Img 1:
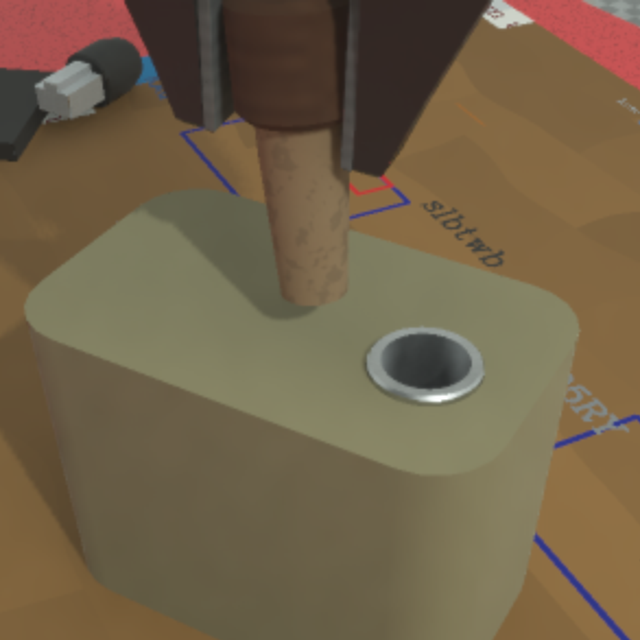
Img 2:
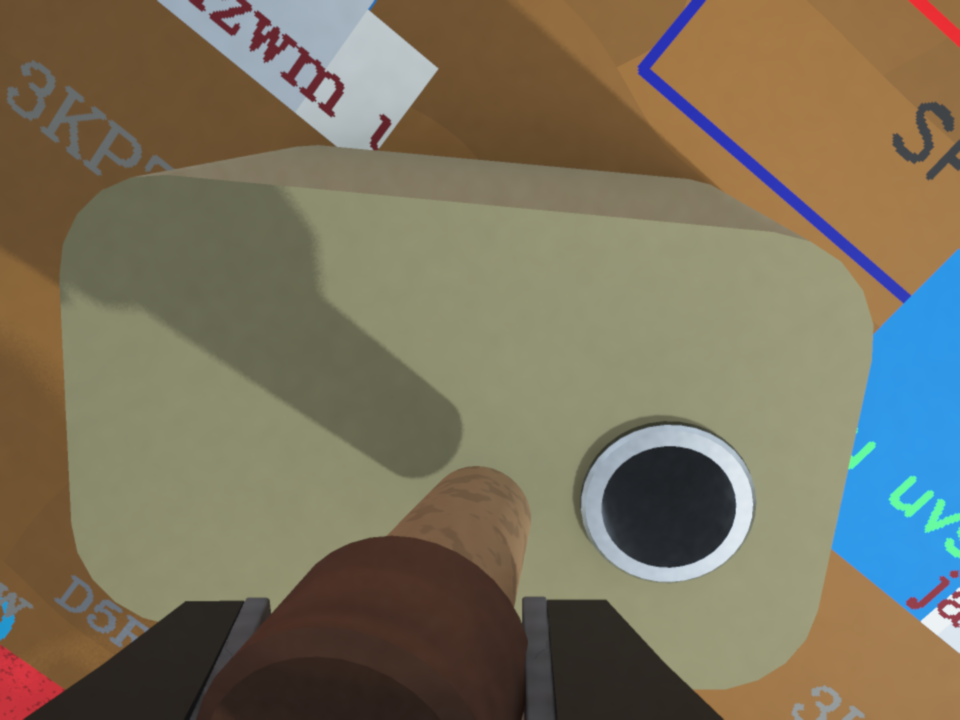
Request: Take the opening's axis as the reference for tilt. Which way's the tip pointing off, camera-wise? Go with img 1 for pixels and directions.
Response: Toward the camera.

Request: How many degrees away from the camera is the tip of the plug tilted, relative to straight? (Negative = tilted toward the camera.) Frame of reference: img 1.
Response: -7°

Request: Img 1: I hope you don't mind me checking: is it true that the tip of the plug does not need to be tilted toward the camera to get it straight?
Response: Yes

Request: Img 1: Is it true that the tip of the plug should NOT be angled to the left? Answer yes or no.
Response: no

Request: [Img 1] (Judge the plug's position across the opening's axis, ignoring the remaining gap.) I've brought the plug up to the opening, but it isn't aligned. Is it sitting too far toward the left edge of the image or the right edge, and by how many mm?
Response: The left edge, 15.5 mm

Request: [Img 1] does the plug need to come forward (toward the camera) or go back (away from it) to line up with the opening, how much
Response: forward, 7.3 mm

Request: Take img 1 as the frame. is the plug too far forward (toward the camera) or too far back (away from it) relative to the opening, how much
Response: too far back, 7.3 mm

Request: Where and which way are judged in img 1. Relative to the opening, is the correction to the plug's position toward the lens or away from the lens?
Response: Toward the lens
